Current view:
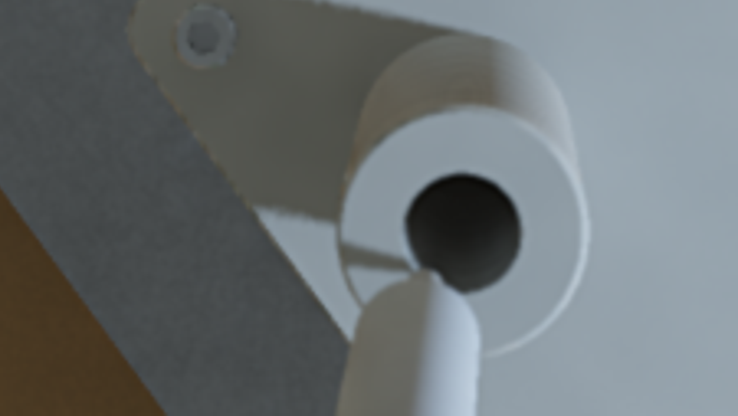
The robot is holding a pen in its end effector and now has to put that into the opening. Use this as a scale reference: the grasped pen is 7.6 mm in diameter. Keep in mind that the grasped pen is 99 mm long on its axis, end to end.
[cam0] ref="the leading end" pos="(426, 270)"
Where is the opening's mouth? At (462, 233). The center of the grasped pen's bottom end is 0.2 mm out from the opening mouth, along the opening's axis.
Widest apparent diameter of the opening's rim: 122 px
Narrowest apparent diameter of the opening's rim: 120 px
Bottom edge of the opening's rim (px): (462, 294)
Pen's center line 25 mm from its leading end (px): (409, 387)
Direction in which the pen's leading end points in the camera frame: [0.00, 0.00, 1.00]
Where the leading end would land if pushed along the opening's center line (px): (426, 269)
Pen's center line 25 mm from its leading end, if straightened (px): (418, 369)
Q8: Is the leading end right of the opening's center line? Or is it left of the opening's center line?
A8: Left
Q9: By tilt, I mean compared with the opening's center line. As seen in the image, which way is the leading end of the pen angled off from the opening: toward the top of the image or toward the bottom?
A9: top
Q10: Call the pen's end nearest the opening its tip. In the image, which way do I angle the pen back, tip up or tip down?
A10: Tip down
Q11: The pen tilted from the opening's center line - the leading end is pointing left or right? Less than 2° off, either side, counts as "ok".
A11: ok
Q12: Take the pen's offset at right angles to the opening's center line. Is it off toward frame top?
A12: No
